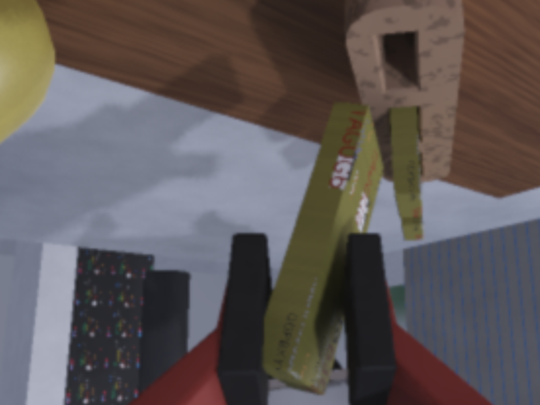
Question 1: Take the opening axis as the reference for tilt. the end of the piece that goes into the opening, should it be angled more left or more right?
left
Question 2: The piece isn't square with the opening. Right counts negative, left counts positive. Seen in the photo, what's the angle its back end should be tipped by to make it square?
-15°
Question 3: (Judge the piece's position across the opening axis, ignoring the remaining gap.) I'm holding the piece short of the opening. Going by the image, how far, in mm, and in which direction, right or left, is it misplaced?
10 mm, left
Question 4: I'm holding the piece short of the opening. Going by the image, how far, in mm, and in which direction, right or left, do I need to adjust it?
10 mm, right
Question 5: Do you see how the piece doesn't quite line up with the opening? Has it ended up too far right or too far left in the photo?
It's ended up too far left.
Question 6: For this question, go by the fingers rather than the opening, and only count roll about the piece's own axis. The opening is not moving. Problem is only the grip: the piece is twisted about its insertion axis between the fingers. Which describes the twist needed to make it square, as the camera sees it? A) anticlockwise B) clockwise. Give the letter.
B
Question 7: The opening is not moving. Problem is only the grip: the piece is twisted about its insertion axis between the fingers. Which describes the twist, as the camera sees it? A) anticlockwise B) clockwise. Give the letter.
A
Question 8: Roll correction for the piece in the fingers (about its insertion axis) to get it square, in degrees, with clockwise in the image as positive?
16°
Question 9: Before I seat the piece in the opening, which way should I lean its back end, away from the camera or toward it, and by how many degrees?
Away from the camera, by 12 degrees.
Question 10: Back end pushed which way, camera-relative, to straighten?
Away from the camera.
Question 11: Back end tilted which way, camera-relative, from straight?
Toward the camera.
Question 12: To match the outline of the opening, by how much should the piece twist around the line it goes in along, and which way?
Clockwise, 4°.
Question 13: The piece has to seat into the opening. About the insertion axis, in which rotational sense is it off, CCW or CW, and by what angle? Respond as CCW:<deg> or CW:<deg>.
CCW:4
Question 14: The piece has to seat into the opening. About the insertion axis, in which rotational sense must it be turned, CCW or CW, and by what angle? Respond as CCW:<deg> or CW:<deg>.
CW:4
